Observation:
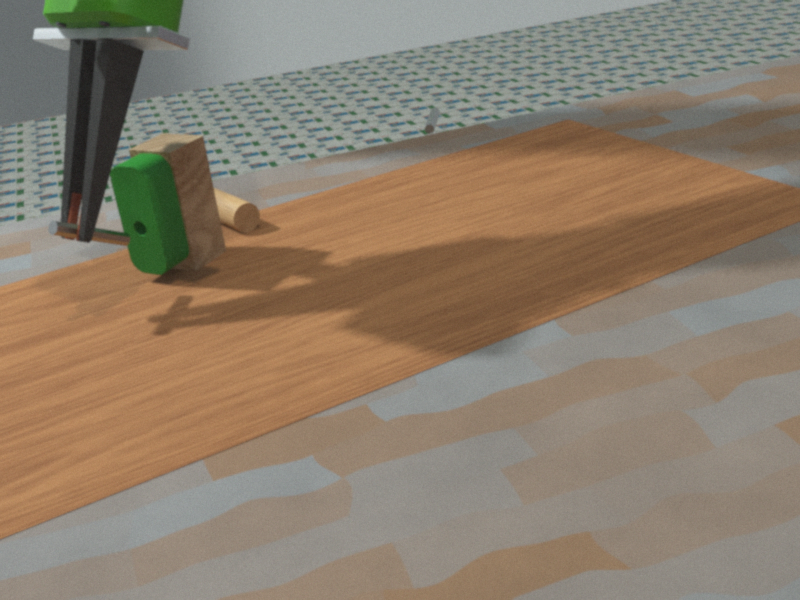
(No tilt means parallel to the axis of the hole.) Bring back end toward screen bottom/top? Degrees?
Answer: Toward screen bottom, 31°
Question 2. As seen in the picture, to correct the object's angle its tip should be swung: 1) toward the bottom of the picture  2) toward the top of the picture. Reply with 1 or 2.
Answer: 2
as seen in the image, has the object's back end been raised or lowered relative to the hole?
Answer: it's been raised.
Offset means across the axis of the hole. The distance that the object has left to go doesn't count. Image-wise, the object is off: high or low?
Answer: Low
